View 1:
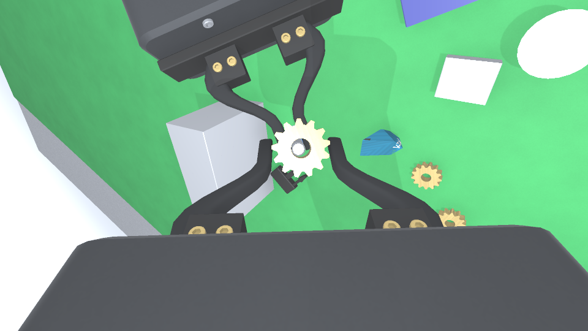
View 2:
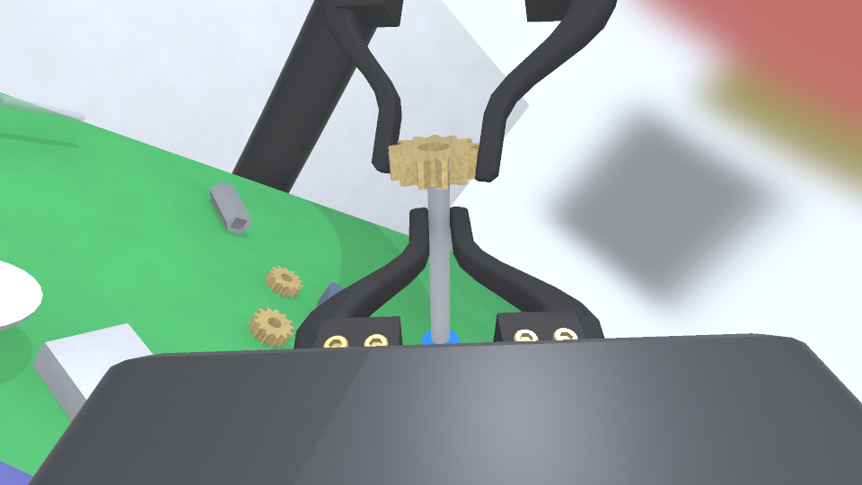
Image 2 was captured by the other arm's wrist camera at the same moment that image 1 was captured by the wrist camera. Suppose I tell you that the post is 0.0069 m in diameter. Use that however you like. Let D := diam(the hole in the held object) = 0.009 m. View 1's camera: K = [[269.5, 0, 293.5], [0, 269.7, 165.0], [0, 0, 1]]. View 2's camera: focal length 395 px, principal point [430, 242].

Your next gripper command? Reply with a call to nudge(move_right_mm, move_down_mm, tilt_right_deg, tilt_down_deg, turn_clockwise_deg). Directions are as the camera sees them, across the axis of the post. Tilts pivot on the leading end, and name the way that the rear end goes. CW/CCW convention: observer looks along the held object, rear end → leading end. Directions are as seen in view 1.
nudge(-0.8, 1.4, 0, 3, 0)
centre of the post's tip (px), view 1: [298, 149]
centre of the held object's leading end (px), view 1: [300, 147]
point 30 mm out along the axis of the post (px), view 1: [300, 158]
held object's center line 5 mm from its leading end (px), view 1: [300, 147]
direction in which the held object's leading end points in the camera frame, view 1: [-0.01, -0.13, 0.99]
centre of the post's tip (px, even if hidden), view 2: [438, 183]
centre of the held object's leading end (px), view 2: [434, 173]
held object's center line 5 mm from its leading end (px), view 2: [433, 156]
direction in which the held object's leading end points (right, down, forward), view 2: [0.03, 0.87, 0.50]
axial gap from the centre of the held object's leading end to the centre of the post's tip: 4 mm
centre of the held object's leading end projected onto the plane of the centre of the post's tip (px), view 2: [434, 184]
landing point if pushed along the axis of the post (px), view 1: [300, 146]
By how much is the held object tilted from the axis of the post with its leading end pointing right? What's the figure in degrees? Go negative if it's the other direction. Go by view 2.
1
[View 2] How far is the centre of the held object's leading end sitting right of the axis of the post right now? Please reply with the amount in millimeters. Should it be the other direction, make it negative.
-1
